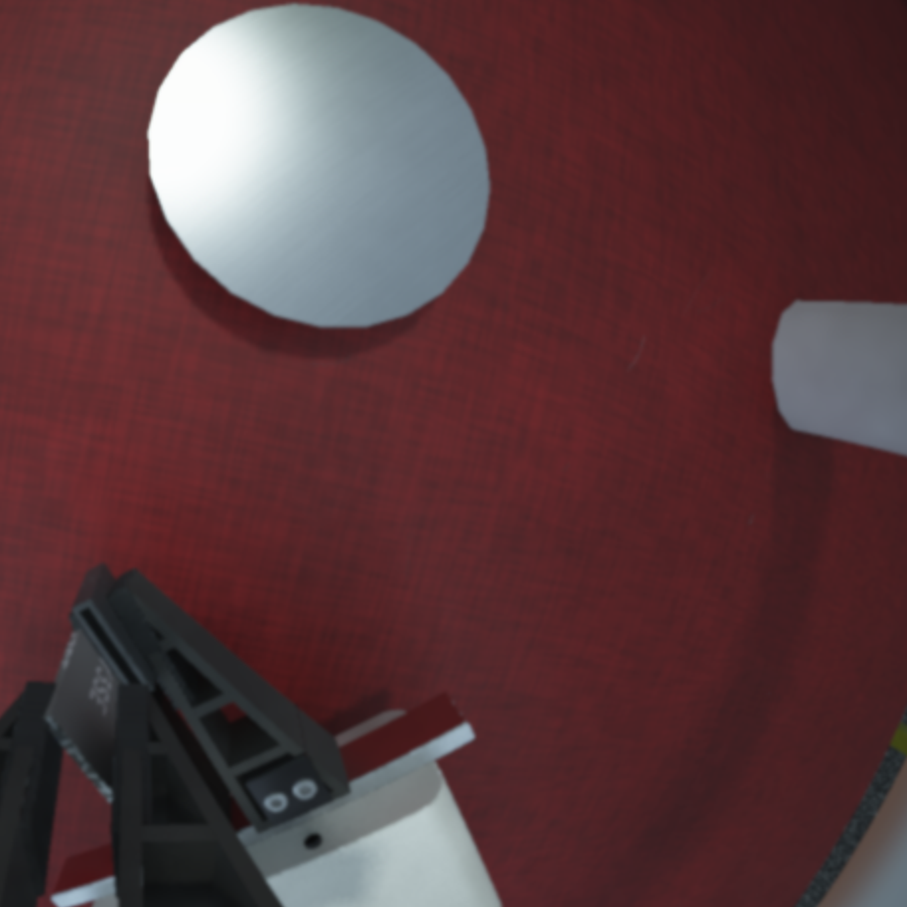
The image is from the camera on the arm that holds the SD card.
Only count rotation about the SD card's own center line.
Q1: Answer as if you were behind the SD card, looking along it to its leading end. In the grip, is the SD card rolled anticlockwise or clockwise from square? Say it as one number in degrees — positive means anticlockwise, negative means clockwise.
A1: +32

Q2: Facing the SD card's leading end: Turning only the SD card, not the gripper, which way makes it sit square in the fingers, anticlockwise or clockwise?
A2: anticlockwise

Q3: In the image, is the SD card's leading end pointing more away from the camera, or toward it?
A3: away
